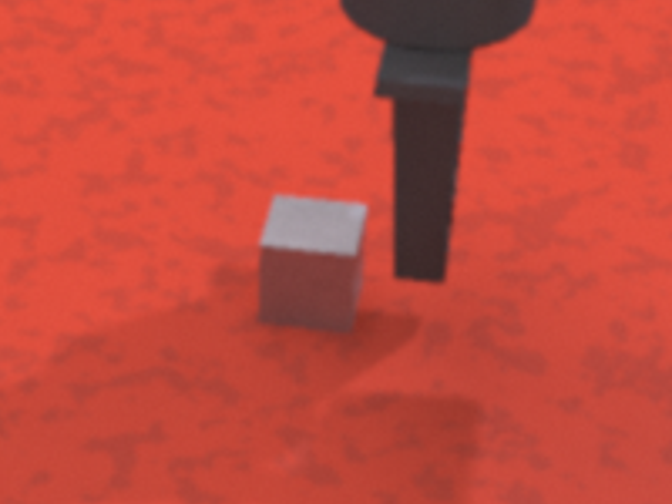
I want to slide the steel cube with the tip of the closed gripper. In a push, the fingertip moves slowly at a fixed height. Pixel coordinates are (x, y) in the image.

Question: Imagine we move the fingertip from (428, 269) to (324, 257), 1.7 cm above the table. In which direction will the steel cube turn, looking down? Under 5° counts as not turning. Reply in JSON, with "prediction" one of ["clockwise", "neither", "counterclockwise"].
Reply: {"prediction": "neither"}
